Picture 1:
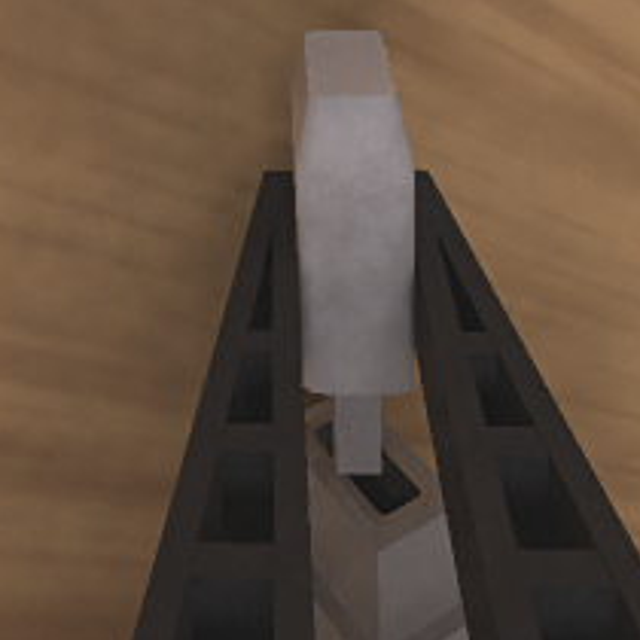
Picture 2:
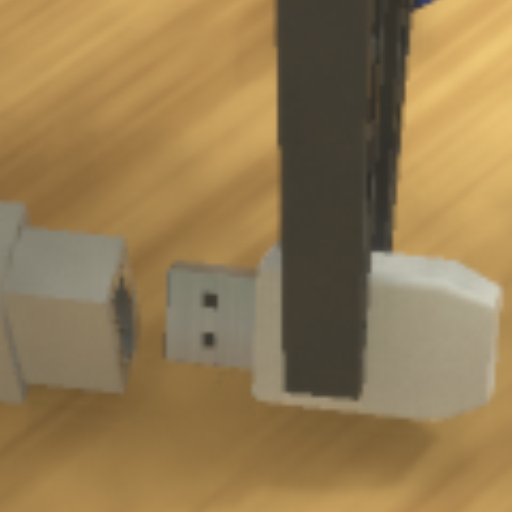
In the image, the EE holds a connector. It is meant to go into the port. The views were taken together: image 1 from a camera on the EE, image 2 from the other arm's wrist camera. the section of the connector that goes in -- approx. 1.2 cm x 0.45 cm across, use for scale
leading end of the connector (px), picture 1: (353, 427)
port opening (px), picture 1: (364, 461)
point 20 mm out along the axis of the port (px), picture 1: (361, 299)
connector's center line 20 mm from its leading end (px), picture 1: (350, 258)
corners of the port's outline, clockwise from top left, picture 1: (309, 431), (347, 411), (423, 494), (382, 518)
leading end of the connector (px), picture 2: (169, 310)
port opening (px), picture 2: (124, 316)
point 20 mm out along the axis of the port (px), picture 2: (280, 334)
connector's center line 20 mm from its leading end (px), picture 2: (326, 327)
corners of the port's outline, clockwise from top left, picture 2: (122, 268), (135, 332), (126, 364), (112, 300)
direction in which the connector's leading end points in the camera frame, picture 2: [-0.98, -0.12, 0.13]
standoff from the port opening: 5.5 mm
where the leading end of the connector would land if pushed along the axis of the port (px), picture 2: (126, 305)
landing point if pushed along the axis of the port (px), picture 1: (354, 470)
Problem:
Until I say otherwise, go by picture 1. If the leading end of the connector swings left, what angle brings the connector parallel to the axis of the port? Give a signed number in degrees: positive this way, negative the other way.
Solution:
0
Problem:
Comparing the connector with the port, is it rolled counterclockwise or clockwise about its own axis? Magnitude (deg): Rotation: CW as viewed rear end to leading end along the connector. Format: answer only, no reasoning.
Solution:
32° clockwise
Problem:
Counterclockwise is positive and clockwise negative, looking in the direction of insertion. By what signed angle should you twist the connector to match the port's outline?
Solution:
+32°
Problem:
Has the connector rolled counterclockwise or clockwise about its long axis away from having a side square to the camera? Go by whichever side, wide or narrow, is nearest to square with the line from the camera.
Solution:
counterclockwise
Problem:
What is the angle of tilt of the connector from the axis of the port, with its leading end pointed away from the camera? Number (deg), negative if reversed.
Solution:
0
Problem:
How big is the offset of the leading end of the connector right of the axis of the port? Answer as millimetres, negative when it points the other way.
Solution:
-1.0
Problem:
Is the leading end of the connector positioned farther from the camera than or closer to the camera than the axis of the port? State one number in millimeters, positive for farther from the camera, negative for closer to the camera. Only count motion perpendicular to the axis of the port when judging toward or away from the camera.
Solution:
-1.2
